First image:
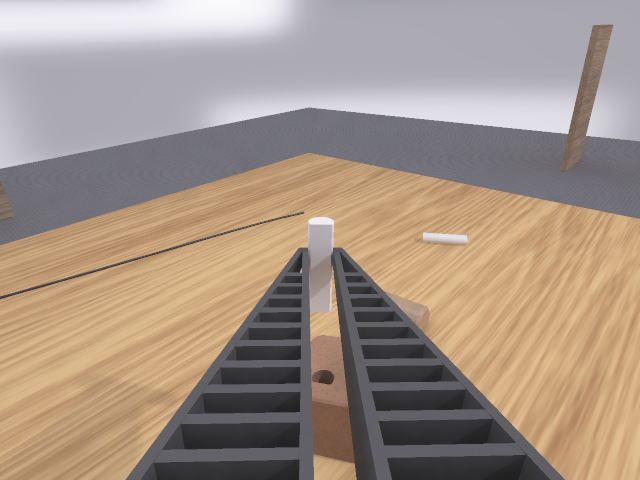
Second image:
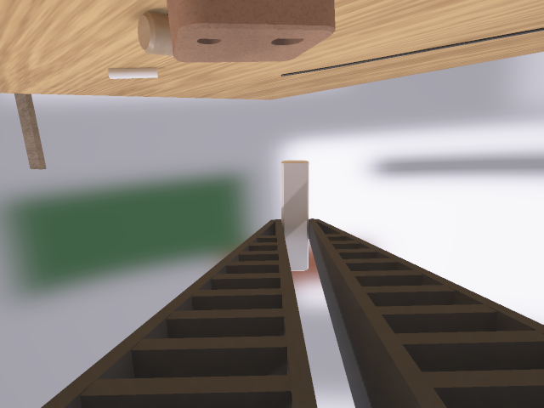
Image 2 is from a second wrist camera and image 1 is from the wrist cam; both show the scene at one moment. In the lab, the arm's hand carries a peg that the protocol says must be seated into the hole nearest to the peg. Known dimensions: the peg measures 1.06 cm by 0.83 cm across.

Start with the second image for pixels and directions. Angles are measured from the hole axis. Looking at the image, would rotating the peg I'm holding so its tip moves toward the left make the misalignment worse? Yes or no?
No

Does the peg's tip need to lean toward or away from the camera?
It needs to lean away from the camera.

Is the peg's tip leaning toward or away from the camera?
It's leaning toward the camera.

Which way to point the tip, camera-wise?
Away from the camera.
